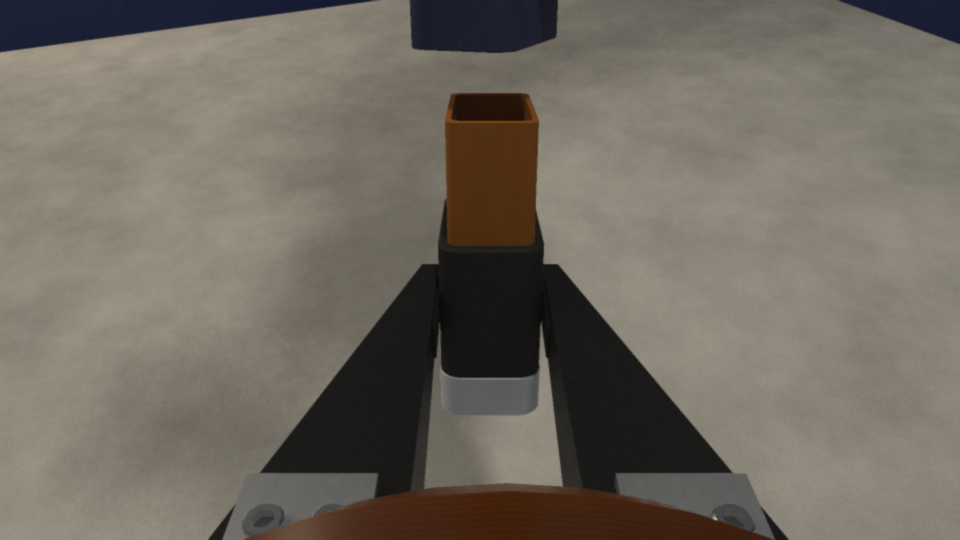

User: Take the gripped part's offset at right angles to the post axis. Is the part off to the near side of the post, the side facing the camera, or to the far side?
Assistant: far

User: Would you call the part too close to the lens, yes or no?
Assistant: No

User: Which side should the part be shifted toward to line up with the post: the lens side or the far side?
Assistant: the lens side
